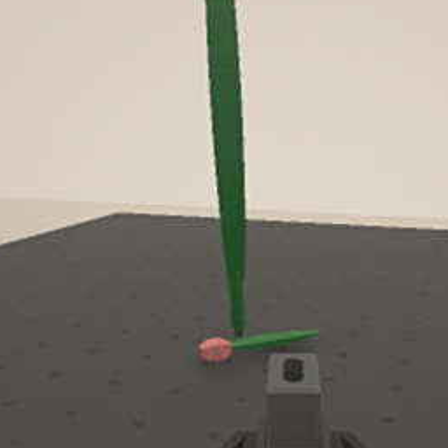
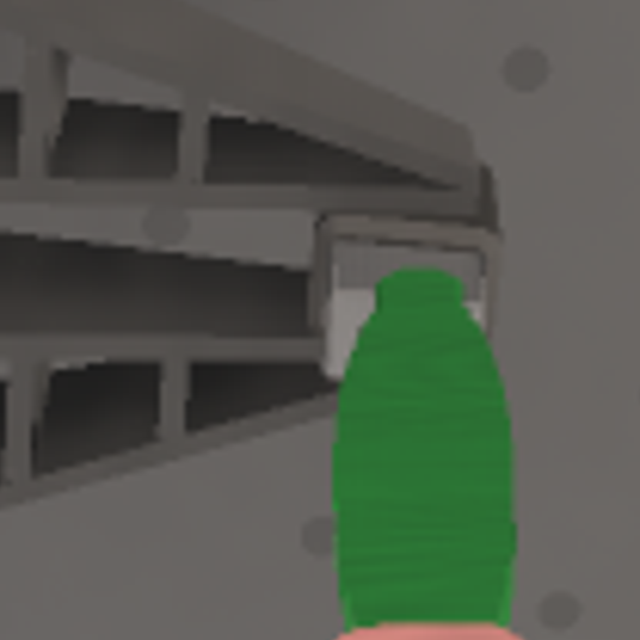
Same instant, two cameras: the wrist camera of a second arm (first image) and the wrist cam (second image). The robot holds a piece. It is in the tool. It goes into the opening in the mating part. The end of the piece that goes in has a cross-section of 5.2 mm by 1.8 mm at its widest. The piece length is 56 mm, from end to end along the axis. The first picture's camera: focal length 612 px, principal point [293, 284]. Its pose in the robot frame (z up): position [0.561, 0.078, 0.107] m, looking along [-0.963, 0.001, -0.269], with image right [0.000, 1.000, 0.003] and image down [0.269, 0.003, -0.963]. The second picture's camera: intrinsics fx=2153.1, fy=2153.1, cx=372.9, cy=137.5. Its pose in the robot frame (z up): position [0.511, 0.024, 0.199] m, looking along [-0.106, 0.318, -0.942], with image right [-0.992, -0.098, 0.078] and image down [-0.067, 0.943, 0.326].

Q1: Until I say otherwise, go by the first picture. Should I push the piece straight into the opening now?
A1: No. Roll the piece 7° clockwise, as seen from its rear end. Move the piece 6.4 mm right and 0.6 mm towards the camera. Then guide it straight in.
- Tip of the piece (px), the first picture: [238, 331]
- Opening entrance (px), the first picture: [293, 369]
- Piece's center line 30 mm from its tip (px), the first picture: [222, 57]
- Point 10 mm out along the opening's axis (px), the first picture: [293, 292]
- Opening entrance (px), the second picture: [403, 342]
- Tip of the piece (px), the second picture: [419, 277]
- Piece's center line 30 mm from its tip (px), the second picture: [424, 513]
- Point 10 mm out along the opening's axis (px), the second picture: [403, 412]
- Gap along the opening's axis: 4.9 mm
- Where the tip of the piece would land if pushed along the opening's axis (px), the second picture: [419, 246]
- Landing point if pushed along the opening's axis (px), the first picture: [240, 368]
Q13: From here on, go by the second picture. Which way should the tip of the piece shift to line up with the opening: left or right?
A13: Left
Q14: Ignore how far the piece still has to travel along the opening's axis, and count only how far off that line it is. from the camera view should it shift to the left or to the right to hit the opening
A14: to the left
